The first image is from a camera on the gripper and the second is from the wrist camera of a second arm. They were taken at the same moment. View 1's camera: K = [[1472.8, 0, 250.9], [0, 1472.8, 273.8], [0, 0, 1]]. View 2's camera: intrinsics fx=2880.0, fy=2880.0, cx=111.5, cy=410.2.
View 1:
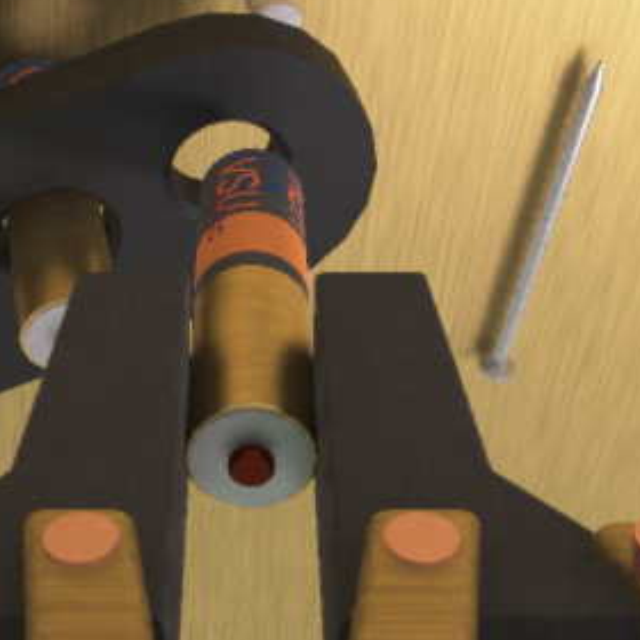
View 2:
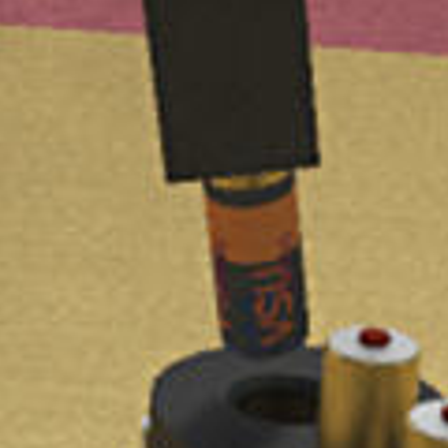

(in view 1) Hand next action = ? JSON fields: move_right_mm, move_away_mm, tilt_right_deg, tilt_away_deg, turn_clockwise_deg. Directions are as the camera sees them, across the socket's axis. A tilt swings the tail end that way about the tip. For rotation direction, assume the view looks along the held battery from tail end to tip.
{"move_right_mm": -1.7, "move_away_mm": 2.7, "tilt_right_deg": 8, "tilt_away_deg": 13, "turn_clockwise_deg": 0}
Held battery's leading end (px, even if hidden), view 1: x=251, y=192
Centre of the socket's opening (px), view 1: x=228, y=173
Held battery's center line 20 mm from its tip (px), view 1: x=251, y=295
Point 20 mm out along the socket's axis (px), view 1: x=265, y=296
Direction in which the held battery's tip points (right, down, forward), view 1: [0.00, -0.52, 0.85]
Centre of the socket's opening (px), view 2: x=287, y=399
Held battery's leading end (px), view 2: x=265, y=335
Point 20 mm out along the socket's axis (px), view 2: x=302, y=238
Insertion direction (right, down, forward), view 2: [-0.06, 0.91, 0.42]
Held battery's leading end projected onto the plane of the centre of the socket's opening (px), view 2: x=260, y=394
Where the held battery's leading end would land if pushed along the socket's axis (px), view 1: x=237, y=149
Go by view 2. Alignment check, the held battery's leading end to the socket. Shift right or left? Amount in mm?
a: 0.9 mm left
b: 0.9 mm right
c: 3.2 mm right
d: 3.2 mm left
c
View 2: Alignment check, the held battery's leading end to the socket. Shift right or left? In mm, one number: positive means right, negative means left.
3.2
